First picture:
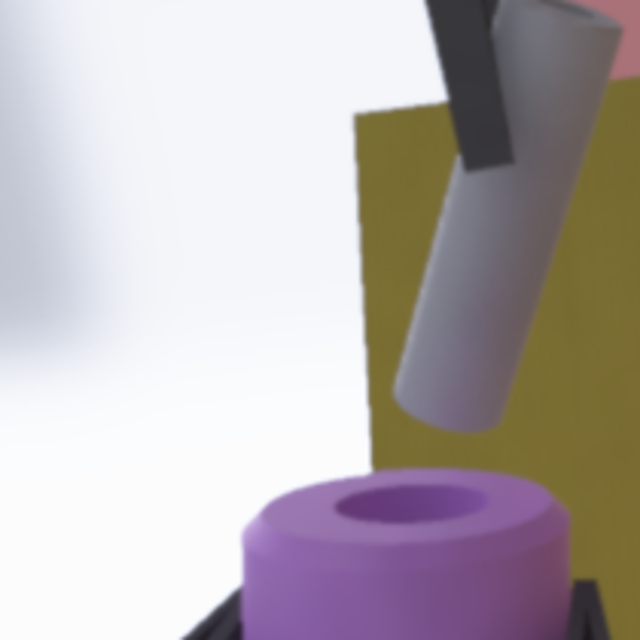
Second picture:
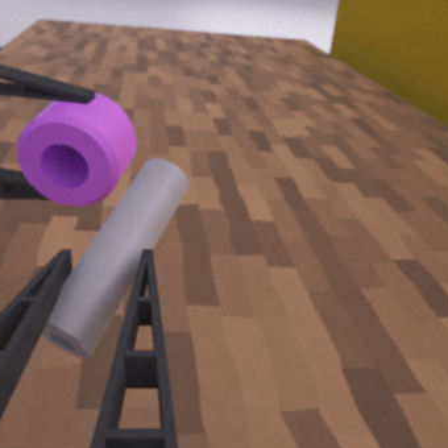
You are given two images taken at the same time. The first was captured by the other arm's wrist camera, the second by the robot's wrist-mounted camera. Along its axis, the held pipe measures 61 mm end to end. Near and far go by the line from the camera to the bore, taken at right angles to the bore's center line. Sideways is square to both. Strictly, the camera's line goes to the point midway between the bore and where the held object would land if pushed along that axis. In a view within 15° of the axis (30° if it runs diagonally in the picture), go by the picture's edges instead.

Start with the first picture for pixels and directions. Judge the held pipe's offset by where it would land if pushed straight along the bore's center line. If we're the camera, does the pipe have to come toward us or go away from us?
toward us
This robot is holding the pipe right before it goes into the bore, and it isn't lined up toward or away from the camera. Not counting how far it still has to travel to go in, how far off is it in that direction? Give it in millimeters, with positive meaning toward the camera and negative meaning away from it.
-38.8 mm
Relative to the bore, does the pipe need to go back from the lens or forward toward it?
Forward toward the lens, 38.8 mm.
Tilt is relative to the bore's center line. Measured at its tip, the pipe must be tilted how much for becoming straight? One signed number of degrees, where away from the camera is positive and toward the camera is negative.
-18.8°
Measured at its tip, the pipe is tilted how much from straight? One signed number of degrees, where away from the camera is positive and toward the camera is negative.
+18.8°
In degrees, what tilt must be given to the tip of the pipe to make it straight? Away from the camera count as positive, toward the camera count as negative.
-18.8°
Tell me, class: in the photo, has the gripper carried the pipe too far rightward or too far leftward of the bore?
It has carried it too far rightward.
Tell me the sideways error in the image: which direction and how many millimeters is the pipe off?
Right, 5.0 mm
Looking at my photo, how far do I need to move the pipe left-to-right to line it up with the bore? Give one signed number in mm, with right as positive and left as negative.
-5.0 mm
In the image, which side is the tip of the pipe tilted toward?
Left
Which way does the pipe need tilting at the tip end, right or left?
Right
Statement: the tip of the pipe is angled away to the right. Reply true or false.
false
